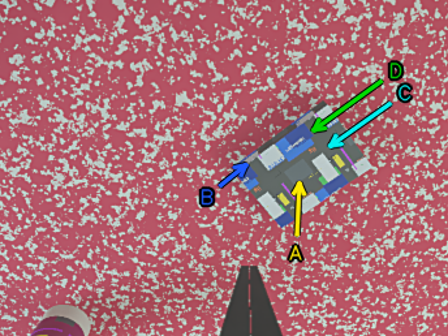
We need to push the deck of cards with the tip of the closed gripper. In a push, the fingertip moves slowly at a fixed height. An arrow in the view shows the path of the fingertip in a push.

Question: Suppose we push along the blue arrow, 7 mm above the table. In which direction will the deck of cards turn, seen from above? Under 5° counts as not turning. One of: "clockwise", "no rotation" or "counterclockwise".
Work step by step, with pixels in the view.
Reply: The push goes from [220, 185] to [245, 165].
In the view, it goes mostly right.
The center of mass is at [302, 166].
The push's line passes above the center of mass.
Pushing right, above the center of mass, turns it clockwise.
Answer: clockwise
